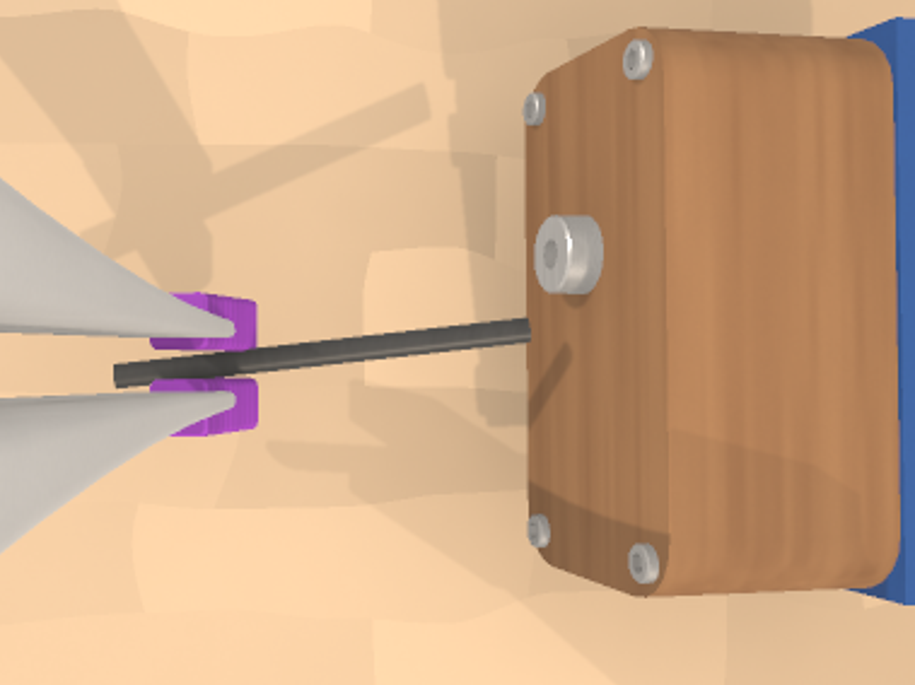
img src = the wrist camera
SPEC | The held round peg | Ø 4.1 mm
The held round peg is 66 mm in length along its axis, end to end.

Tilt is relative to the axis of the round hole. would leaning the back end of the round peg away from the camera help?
no
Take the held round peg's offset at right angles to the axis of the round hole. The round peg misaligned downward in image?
Yes
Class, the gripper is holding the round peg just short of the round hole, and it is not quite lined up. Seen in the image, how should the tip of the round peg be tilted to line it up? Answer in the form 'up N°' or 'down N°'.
down 7°
